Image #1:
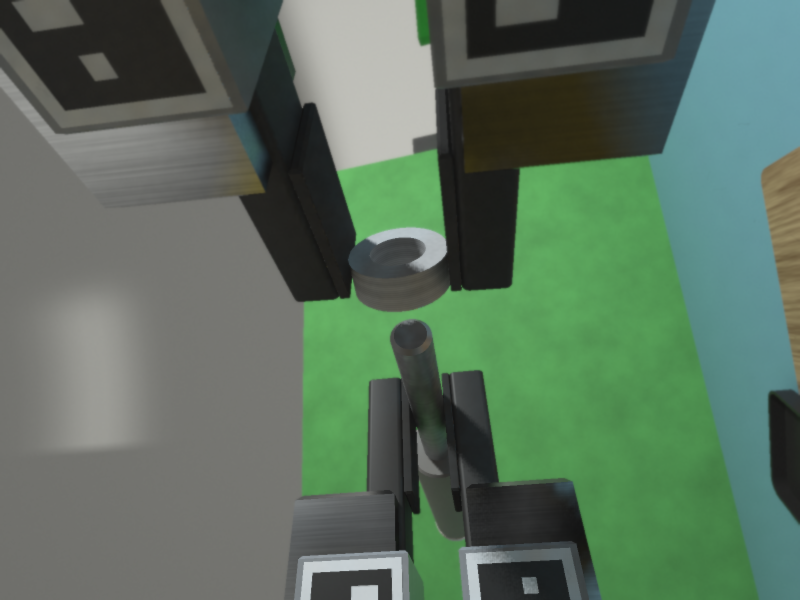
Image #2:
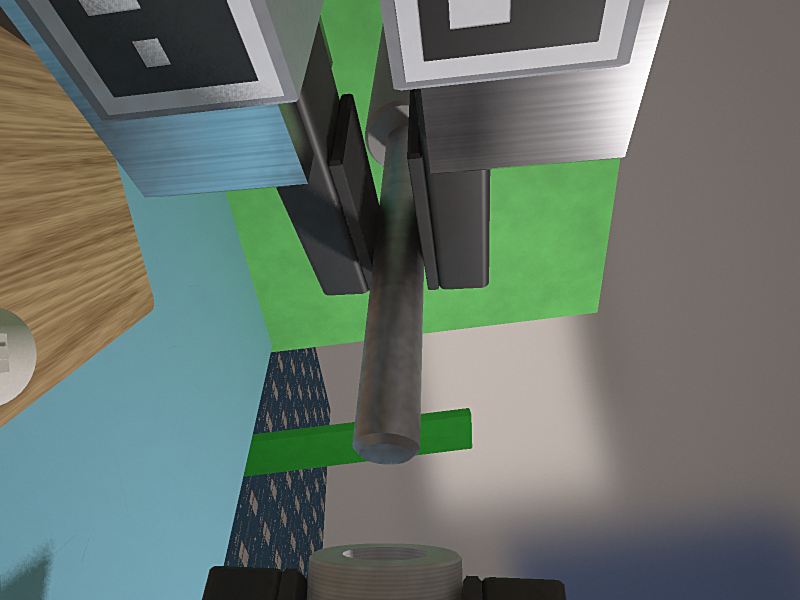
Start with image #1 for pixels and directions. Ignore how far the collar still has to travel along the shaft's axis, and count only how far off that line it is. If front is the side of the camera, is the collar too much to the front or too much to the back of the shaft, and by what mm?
Too much to the back, 4 mm.
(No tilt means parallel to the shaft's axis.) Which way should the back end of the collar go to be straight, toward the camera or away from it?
Toward the camera, by 20°.
